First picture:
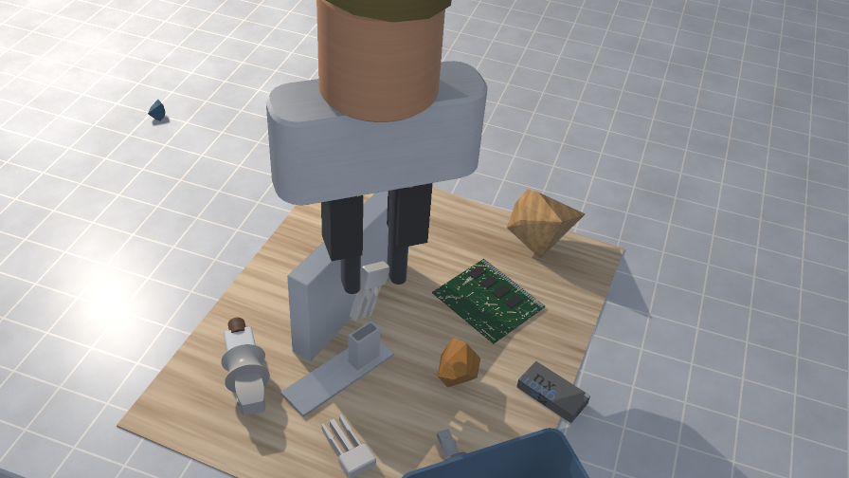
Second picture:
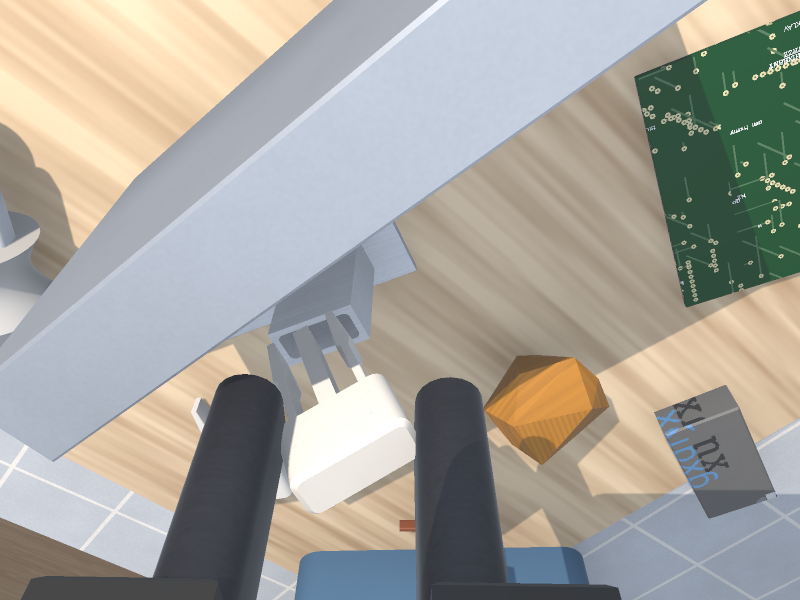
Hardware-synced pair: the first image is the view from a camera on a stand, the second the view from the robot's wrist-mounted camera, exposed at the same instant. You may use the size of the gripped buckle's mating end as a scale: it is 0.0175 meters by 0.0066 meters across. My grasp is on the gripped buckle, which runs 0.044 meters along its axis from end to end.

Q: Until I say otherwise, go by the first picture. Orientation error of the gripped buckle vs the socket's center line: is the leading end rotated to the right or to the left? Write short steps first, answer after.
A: Leading end at (360, 316)
30 mm back along its center line: (371, 282)
If it were straight, that would be at (360, 287)
The difference has a component of 11.1 px to the right
At about 1.42 px/mm, that's 11.1 / 1.42 = 7.8 mm
Its back end leans asin(7.8 / 30) = 15° that way, so its leading end points to the left
Final answer: Left

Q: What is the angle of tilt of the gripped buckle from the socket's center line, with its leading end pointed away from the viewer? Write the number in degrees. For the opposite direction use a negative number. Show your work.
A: Leading end at (360, 316)
30 mm back along its center line: (371, 282)
If it were straight, that would be at (360, 287)
The difference has a component of 7.0 px away from the viewer
At about 1.04 px/mm, that's 7.0 / 1.04 = 6.7 mm
Its back end leans asin(6.7 / 30) = 13° that way, so its leading end points toward the viewer
Final answer: -13

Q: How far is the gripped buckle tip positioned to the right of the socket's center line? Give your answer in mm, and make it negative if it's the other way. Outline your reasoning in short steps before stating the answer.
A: Leading end at (360, 316), socket at (364, 331)
Gap along the axis ≈ 10.0 mm
Pushed straight in, it lands at (359, 325)
Its miss has a component of 4.5 px to the left
Scale that way ≈ 1.38 px/mm
Offset = 4.5 / 1.38 = 3.3 mm
Final answer: -3.3

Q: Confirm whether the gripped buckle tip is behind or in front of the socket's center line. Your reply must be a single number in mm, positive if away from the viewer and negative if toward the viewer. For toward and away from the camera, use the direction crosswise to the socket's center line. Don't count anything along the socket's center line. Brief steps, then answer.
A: The first picture: leading end at (360, 316), socket at (364, 331)
The second picture: leading end at (306, 339), socket at (318, 336)
Let g be the gap along the axis, d the offset away from the first picture's camera, and s the offset to the right in the first picture
s ≈ -3.3 mm
In the first picture it looks 11.3 mm out along the axis: 0.65 g + 0.76 d = 11.3
In the second picture it looks 1.0 mm out along the axis: 0.62 g - 0.78 d + 0.08 s = 1.0
Solving: g = 10.0 mm, d = 6.3 mm
Final answer: 6.3

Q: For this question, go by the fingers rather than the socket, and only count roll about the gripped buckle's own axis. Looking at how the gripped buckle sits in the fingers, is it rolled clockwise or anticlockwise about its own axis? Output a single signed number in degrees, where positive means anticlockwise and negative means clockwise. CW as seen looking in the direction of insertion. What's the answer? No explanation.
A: 25
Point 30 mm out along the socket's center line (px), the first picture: (364, 304)
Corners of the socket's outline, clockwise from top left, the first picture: (351, 335), (370, 322), (377, 328), (357, 341)
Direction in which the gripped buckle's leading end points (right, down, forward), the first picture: [-0.30, 0.83, 0.46]
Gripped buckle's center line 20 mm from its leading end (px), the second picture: (326, 389)
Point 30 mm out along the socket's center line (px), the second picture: (303, 430)
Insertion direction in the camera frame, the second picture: [0.01, -0.57, 0.82]
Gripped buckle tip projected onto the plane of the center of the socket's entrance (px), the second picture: (311, 312)
